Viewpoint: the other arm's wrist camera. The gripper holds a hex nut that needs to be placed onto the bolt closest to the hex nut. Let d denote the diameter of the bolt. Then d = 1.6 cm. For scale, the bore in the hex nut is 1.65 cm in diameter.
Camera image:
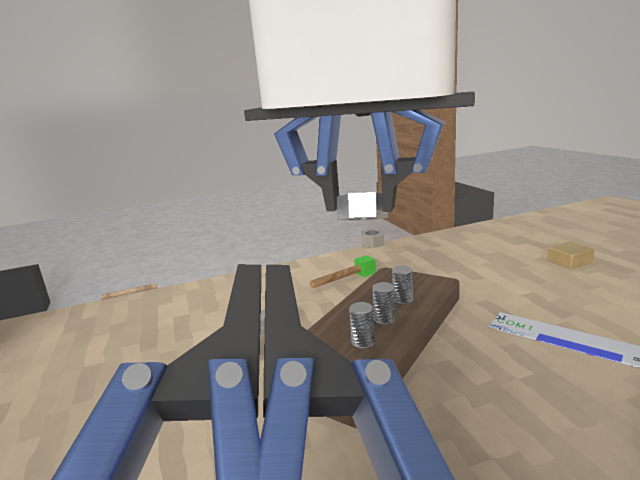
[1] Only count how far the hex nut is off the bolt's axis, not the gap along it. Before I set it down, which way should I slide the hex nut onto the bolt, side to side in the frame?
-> Left

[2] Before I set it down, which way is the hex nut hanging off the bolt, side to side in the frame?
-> Right

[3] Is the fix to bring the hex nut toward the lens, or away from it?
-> Away from the lens, 11.1 mm.

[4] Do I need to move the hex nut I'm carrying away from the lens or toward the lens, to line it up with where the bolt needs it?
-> I need to move it away from the lens.

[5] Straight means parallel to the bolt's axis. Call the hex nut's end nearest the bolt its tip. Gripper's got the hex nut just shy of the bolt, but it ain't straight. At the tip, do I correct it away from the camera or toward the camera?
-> Away

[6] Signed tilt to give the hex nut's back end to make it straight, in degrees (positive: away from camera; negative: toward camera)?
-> -20.5°
